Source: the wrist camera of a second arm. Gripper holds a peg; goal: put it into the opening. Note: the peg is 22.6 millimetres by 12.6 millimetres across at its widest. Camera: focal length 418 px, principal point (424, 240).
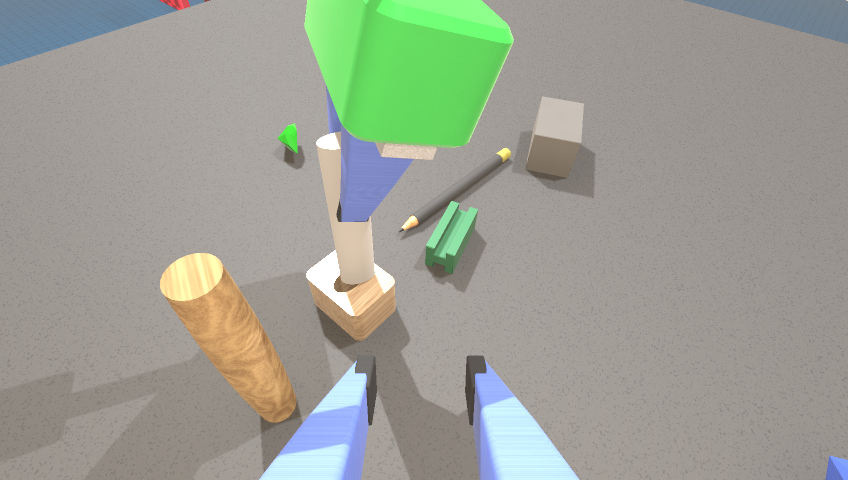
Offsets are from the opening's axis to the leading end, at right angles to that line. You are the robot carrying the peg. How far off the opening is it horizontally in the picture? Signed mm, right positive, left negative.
+5.6 mm
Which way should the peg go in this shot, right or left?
It should go left.
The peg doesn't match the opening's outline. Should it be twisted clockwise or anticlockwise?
anticlockwise
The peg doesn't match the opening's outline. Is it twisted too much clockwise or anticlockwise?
clockwise
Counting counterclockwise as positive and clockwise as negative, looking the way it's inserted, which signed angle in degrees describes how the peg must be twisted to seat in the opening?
30°
